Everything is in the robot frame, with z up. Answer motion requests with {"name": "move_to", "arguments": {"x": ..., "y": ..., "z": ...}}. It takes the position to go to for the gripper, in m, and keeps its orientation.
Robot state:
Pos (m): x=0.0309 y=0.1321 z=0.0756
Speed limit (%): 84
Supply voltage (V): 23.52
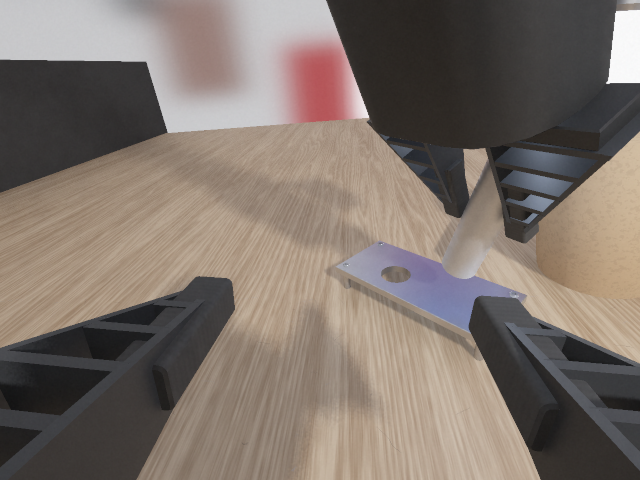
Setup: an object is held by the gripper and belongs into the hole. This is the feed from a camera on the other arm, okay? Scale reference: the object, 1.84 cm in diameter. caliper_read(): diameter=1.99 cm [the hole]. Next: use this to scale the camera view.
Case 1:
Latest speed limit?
84%

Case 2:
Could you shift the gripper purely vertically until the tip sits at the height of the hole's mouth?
{"name": "move_to", "arguments": {"x": 0.0309, "y": 0.1321, "z": 0.0513}}
